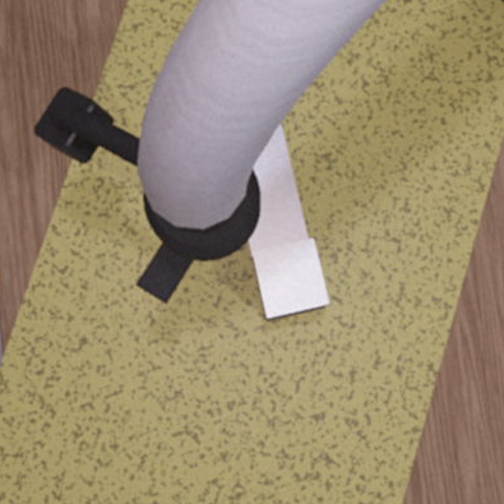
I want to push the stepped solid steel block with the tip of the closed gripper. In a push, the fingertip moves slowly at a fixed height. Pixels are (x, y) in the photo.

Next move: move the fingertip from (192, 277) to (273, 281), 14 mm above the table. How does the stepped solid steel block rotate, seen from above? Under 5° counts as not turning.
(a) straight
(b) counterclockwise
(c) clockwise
b
